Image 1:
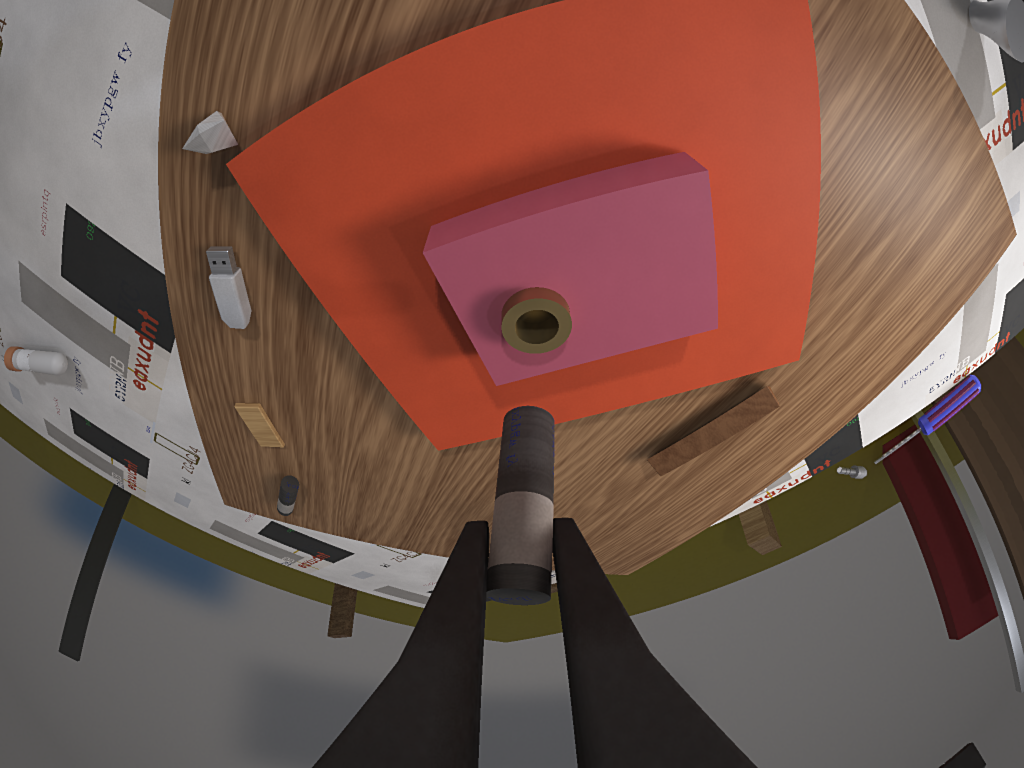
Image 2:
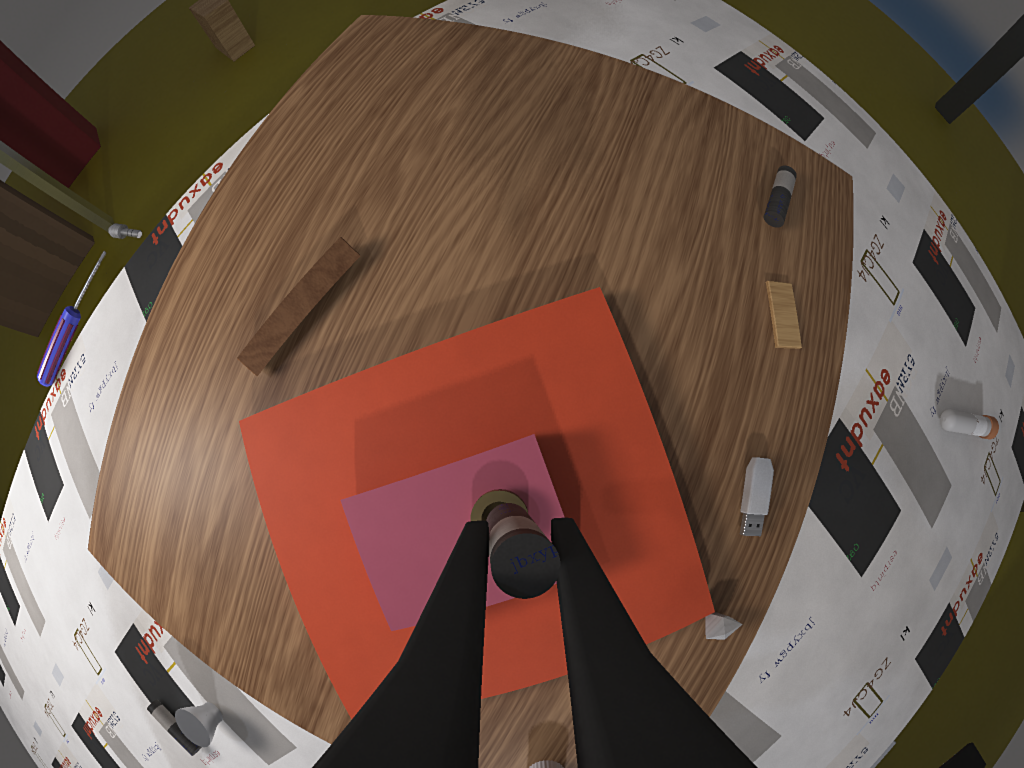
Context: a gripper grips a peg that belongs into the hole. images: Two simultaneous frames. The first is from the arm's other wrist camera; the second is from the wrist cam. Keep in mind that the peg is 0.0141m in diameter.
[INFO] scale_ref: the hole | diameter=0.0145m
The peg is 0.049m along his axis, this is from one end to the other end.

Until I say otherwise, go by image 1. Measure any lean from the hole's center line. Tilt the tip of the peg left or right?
Left
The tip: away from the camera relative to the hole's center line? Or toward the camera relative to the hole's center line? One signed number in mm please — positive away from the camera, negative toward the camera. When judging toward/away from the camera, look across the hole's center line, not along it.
+3.8
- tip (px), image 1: [529, 422]
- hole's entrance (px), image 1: [536, 327]
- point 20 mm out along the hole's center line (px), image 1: [541, 370]
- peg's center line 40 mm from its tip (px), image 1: [520, 561]
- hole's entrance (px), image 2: [499, 519]
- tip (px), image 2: [508, 524]
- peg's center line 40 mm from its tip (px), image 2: [521, 556]
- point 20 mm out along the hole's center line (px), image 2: [497, 528]
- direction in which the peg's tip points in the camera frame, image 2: [-0.08, 0.15, 0.99]
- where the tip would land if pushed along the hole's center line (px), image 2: [510, 509]
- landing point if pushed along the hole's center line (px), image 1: [523, 337]
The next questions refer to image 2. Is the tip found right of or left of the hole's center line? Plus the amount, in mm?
right, 4.3 mm
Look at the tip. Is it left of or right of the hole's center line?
right
